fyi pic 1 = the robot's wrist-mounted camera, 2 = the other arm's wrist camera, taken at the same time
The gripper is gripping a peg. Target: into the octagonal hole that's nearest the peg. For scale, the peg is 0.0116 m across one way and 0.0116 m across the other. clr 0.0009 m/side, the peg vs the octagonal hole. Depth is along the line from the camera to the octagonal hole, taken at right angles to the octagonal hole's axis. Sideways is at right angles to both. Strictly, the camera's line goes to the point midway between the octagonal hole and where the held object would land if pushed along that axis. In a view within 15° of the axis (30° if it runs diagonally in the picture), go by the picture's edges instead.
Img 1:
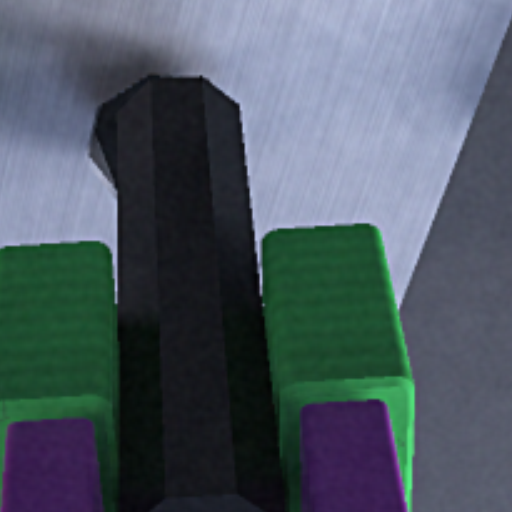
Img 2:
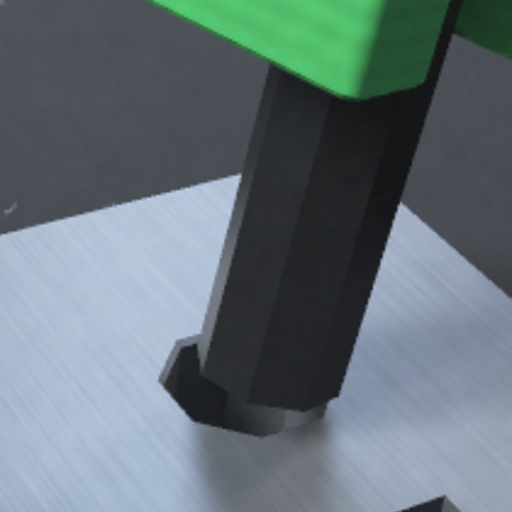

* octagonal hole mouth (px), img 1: [161, 140]
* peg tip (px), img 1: [179, 130]
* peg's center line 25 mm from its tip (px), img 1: [189, 292]
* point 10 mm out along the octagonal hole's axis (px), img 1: [186, 197]
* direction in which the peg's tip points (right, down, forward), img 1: [-0.02, -0.60, 0.80]
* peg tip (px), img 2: [267, 370]
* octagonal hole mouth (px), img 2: [247, 378]
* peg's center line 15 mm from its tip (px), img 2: [314, 207]
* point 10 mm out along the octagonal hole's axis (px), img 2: [259, 282]
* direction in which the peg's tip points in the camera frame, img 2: [-0.20, 0.82, 0.53]
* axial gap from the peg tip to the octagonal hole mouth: 3.1 mm
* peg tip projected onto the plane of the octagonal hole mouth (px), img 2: [263, 399]
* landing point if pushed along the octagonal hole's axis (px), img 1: [171, 113]
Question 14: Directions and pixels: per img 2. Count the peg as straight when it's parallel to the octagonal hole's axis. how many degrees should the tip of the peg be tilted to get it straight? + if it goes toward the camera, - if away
-9°
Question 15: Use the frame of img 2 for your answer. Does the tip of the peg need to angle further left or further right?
Further right
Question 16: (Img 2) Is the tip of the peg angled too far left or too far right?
Too far left
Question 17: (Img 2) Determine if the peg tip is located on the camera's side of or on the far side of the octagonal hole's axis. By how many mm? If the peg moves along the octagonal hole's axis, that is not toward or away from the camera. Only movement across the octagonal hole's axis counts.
2.6 mm to the camera's side
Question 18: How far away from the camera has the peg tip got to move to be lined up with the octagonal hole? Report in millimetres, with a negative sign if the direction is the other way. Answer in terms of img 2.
2.6
